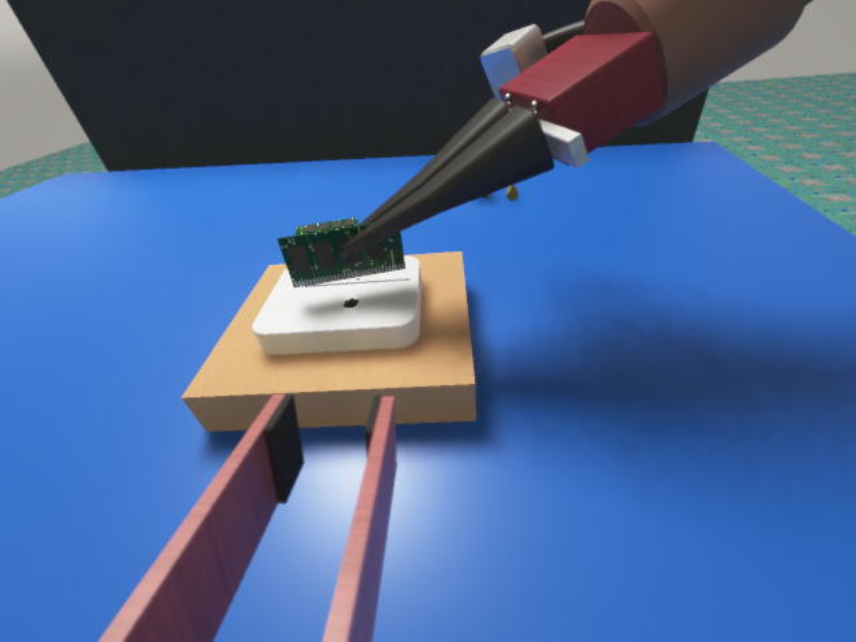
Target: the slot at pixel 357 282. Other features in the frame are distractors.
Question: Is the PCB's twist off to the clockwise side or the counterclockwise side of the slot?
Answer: counterclockwise
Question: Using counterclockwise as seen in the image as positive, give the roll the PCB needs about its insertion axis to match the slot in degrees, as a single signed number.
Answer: -12
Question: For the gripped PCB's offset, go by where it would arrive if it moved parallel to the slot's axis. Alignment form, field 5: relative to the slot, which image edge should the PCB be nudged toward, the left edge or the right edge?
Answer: Right edge
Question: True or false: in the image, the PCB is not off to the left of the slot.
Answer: False
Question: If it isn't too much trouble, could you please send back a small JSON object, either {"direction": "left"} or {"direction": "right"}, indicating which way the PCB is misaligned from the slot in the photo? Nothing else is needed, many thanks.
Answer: {"direction": "left"}
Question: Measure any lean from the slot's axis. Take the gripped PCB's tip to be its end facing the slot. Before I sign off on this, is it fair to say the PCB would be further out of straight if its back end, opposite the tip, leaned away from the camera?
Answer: Yes
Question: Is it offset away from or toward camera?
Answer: Toward
